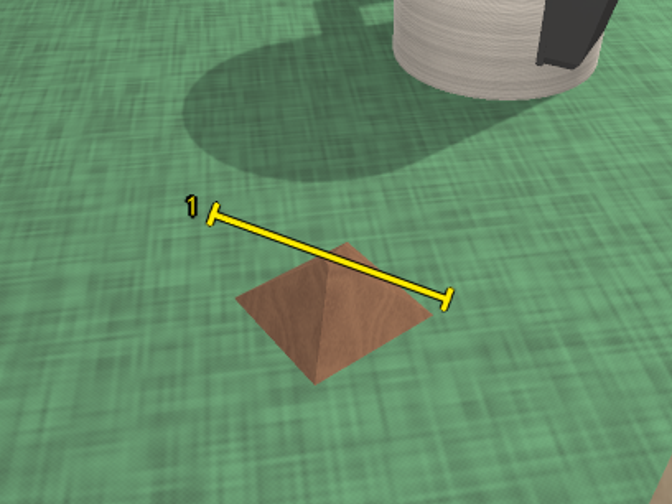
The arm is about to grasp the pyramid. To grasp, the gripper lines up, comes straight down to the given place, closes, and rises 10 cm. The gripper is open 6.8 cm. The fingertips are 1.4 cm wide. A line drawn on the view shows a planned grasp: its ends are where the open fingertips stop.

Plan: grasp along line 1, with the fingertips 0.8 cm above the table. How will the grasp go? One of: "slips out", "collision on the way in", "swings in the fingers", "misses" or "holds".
slips out
